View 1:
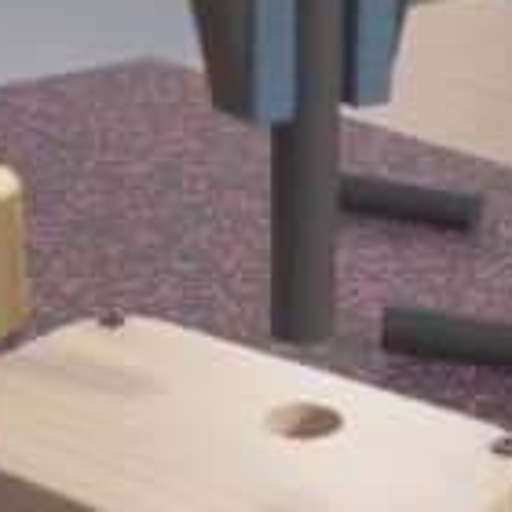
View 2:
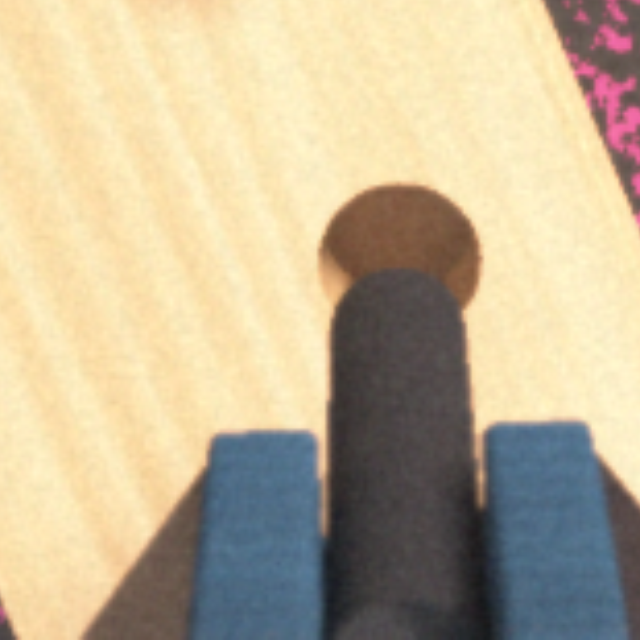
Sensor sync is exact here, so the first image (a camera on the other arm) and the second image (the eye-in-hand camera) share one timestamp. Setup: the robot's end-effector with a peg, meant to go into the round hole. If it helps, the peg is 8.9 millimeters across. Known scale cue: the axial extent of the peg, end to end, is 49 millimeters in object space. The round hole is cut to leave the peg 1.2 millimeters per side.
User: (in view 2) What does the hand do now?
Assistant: It's lined up and straight, so push it straight in.
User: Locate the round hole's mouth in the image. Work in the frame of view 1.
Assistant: (303, 420)
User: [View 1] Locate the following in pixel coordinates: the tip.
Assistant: (302, 331)
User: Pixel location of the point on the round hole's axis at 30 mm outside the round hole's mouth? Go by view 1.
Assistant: (306, 216)
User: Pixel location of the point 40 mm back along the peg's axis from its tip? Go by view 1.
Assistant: (306, 34)
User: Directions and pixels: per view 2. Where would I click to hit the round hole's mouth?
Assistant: (399, 262)
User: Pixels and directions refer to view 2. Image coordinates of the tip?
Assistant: (397, 334)
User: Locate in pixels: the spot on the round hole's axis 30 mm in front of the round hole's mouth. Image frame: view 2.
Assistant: (406, 433)
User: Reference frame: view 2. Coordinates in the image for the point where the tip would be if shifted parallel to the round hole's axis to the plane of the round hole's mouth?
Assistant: (395, 262)
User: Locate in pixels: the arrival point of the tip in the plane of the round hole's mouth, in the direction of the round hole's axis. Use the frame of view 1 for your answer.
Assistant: (301, 421)
